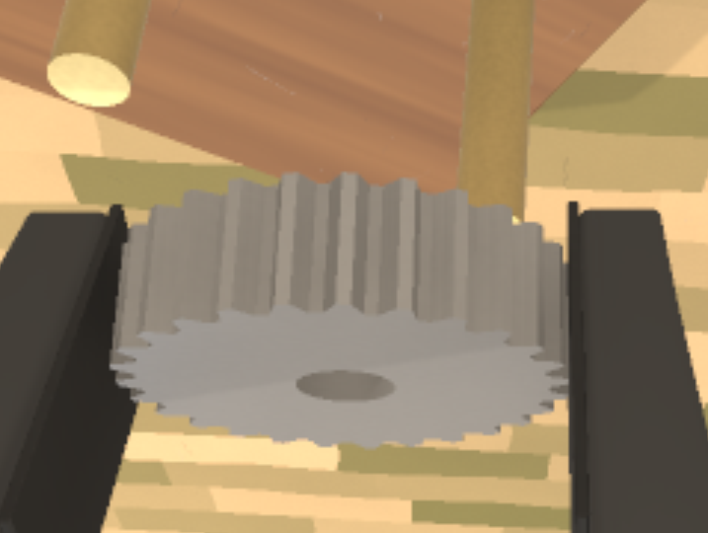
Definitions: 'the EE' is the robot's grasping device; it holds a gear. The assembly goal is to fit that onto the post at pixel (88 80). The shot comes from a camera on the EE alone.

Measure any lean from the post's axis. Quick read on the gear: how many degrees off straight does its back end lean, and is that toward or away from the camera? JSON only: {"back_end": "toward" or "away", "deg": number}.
{"back_end": "away", "deg": 9}
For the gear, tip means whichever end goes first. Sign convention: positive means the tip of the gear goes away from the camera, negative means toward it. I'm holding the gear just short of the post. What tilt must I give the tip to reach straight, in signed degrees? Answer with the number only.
9
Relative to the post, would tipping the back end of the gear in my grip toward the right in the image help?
No
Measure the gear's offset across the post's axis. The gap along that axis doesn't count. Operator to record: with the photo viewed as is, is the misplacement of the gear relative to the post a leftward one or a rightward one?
Rightward
